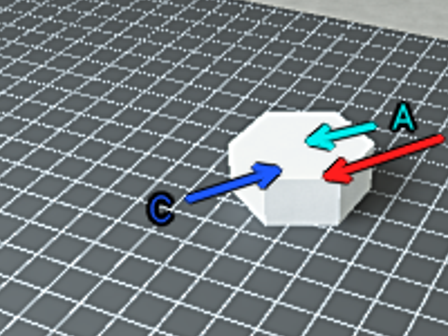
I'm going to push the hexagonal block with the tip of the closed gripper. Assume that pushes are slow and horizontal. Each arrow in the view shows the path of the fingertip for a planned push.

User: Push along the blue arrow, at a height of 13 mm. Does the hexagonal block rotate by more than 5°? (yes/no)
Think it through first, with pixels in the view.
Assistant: The push goes from (189, 198) to (276, 170).
In the view, it goes mostly right.
The center of mass is at (301, 166). Projected to the push's height, it's at (301, 160).
The push's line passes through the center of mass.
Pushing right, through the center of mass, slides it with almost no turn.
Answer: no
